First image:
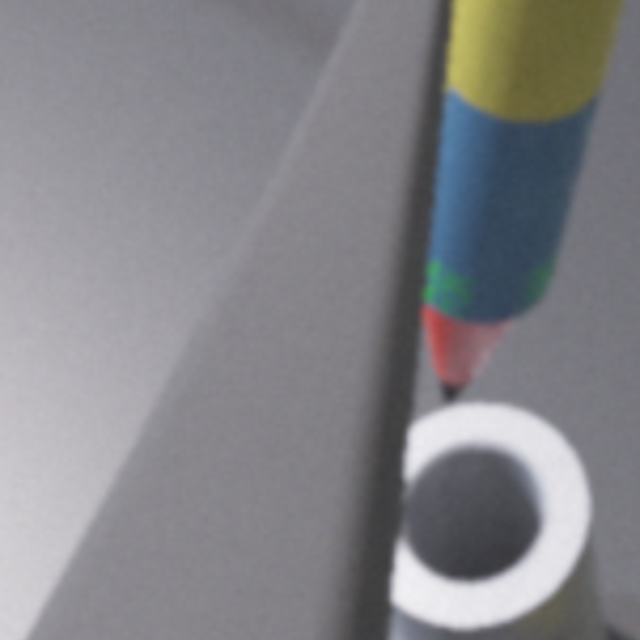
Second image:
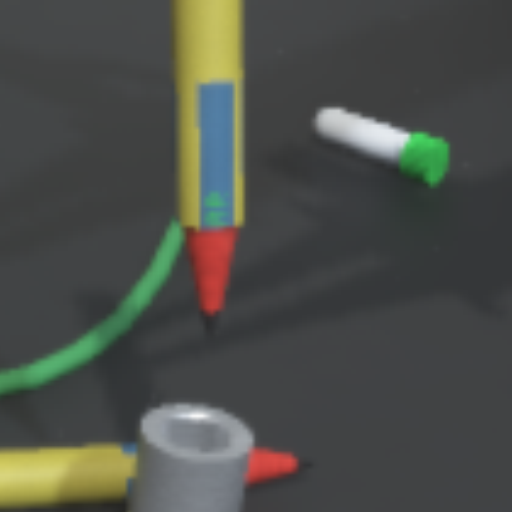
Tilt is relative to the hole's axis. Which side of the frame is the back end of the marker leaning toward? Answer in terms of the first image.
Right

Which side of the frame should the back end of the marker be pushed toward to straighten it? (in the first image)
Left

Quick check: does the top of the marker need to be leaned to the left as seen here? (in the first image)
Yes.
